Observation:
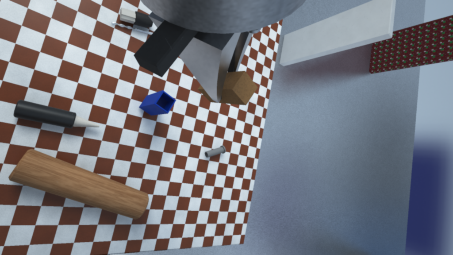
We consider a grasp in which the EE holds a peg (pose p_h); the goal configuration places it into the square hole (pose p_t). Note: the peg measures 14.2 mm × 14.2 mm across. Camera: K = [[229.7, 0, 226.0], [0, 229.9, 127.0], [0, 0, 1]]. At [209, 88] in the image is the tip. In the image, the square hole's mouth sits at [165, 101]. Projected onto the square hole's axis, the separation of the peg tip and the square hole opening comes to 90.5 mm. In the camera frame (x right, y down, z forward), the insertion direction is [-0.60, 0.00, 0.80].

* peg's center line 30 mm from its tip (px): [235, 88]
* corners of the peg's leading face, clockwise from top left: [208, 74], [221, 87], [210, 102], [197, 89]
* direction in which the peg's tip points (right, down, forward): [-0.60, -0.13, 0.79]
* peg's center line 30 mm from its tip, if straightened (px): [235, 81]
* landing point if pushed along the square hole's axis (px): [162, 99]
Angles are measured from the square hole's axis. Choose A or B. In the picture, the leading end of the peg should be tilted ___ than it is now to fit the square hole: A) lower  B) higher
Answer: A
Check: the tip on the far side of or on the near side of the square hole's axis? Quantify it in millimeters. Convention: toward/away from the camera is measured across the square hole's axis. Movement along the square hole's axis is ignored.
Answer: near side, 2.6 mm
